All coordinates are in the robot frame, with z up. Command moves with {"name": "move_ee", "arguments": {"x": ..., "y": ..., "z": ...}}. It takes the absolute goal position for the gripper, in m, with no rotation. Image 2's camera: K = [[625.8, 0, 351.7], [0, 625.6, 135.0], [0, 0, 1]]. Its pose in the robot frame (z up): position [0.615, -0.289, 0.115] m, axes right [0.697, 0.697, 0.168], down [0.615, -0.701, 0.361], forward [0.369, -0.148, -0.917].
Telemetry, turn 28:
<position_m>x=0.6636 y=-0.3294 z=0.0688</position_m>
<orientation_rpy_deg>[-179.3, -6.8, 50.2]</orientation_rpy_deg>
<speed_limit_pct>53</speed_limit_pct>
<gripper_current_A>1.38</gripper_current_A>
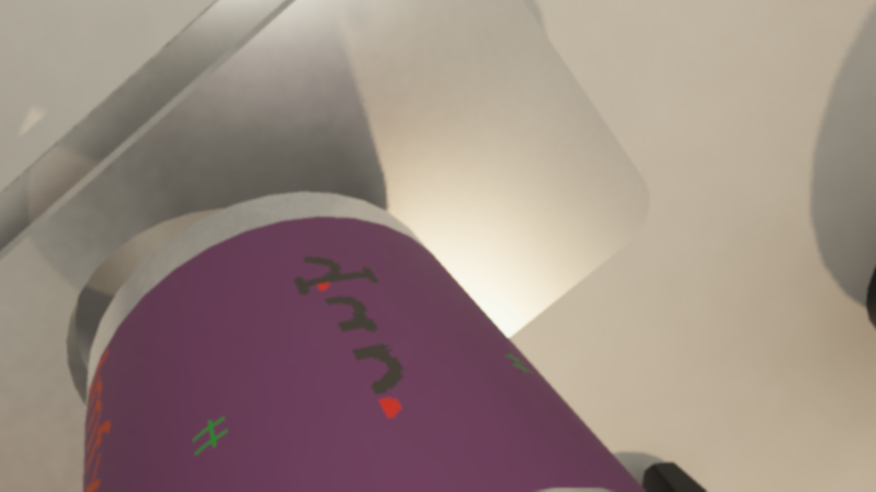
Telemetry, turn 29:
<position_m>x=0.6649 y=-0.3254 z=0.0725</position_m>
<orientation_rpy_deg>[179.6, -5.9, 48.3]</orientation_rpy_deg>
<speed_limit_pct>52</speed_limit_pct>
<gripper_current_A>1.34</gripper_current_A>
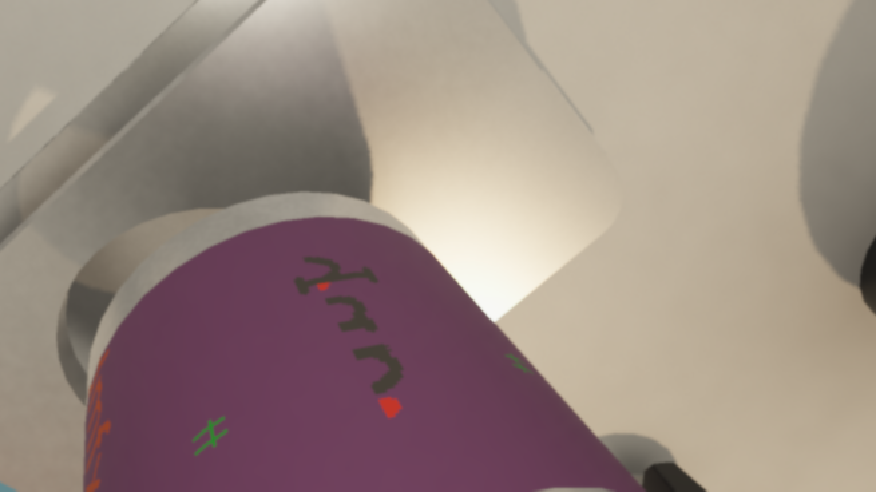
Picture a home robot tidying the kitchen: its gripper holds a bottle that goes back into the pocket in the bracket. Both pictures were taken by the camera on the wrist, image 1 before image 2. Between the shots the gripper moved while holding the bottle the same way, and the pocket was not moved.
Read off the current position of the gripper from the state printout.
x=0.6649 y=-0.3254 z=0.0725
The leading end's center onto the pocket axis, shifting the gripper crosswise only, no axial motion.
{"name": "move_ee", "arguments": {"x": 0.6661, "y": -0.3412, "z": 0.0725}}
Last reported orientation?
[179.6, -5.9, 48.3]
